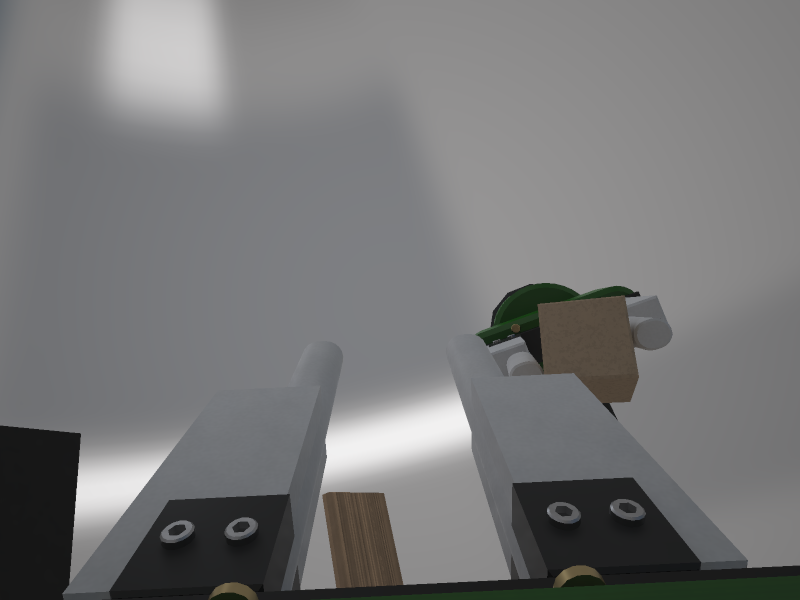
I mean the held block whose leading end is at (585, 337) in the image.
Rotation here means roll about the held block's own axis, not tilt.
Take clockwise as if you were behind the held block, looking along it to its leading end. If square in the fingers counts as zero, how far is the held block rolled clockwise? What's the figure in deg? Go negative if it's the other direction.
-16
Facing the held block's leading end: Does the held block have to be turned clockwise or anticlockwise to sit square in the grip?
anticlockwise
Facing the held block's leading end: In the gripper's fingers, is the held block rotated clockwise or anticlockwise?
clockwise
